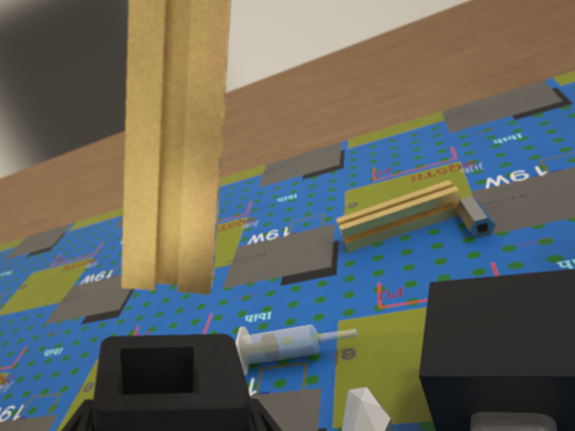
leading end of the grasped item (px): (170, 279)
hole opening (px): (158, 369)
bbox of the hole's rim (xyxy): [117, 346, 200, 394]
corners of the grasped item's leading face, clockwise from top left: (137, 266), (214, 272), (210, 294), (121, 287)
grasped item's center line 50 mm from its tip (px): (180, 60)
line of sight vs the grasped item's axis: 75 deg
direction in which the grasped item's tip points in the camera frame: [-0.04, 0.98, 0.22]
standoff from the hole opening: 28.1 mm
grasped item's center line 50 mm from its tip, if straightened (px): (170, 59)
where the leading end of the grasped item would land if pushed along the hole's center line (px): (171, 376)
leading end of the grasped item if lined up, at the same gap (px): (156, 273)
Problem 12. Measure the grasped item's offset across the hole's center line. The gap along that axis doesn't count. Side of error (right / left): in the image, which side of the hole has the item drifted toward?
Right
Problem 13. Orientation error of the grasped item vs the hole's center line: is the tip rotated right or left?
left
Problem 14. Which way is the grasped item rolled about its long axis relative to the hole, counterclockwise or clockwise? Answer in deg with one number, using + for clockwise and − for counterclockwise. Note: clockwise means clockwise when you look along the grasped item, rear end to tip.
10
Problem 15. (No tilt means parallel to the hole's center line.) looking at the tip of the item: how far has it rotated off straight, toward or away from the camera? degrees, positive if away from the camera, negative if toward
-11°
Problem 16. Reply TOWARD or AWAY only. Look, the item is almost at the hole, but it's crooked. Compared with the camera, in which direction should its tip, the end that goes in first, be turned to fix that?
AWAY
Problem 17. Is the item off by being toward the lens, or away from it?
Toward the lens, 3.3 mm.
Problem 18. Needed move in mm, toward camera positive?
-3.3 mm
